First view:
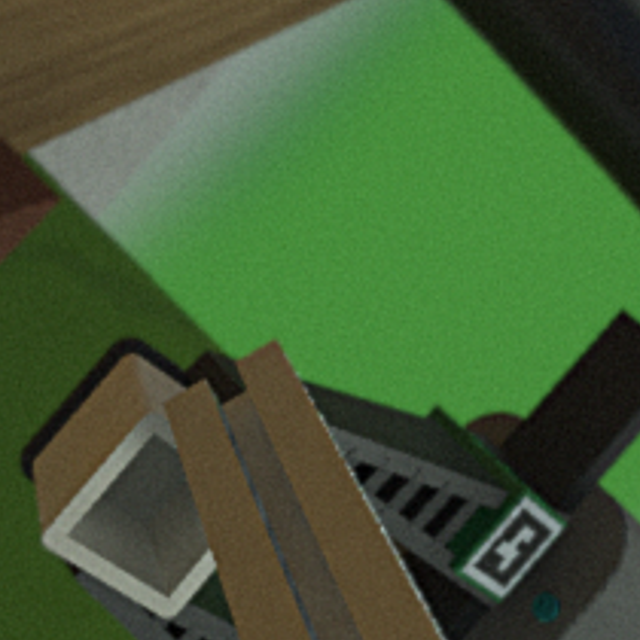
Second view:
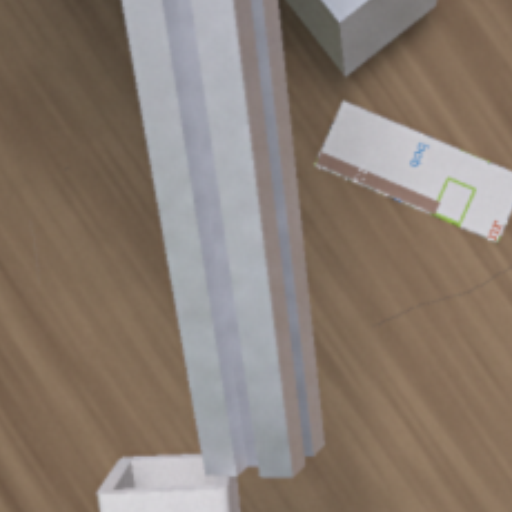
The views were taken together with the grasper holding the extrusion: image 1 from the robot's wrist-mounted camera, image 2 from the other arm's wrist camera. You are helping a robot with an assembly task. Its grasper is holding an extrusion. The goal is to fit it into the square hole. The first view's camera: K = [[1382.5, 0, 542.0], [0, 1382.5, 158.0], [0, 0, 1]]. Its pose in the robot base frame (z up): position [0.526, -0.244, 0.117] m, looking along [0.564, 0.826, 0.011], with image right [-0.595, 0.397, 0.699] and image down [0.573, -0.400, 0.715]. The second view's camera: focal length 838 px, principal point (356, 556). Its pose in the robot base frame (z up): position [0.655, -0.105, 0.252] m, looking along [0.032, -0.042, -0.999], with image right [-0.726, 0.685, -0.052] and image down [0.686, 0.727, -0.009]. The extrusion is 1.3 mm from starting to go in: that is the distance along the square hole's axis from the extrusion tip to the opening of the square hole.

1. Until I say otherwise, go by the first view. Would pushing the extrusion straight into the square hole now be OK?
Not yet. Tilt the extrusion's tail end 4° toward the viewer, pivoting on its tip. Turn it 21° anticlockwise, as seen from its tail end. Shift the extrusion 13.7 mm to the left and 7.8 mm away from the viewer. Then push it straight in.
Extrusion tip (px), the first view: (248, 417)
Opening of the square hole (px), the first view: (161, 516)
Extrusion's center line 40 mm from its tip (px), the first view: (331, 603)
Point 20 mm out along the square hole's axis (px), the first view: (187, 598)
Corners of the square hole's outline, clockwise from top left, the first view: (153, 432), (251, 499), (168, 598), (65, 535)
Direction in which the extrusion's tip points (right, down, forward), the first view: [-0.38, -0.28, 0.88]
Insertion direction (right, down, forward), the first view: [-0.39, -0.20, 0.90]
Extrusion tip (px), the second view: (266, 459)
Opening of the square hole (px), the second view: (170, 472)
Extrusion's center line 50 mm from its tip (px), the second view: (218, 115)
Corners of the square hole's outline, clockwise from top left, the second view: (131, 460), (221, 456), (213, 484), (112, 489)
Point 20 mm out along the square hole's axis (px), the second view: (154, 347)
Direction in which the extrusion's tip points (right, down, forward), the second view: [0.08, 0.89, 0.45]
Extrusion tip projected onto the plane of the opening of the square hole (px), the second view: (267, 467)
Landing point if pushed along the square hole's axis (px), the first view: (246, 413)
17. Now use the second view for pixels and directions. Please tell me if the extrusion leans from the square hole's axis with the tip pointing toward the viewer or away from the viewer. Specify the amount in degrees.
Away, 3°
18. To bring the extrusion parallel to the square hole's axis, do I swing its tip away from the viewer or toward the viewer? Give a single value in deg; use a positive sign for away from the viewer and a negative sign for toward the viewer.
-3
